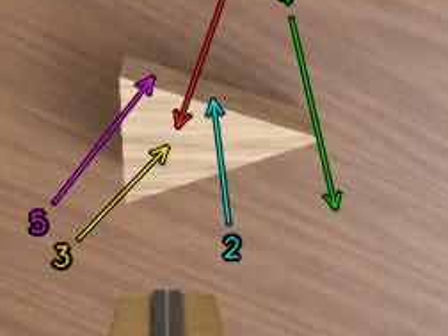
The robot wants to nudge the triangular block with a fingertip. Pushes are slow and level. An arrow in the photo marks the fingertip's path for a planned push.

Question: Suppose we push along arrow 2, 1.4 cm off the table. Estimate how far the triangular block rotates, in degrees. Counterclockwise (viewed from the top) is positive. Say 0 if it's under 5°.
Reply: 31
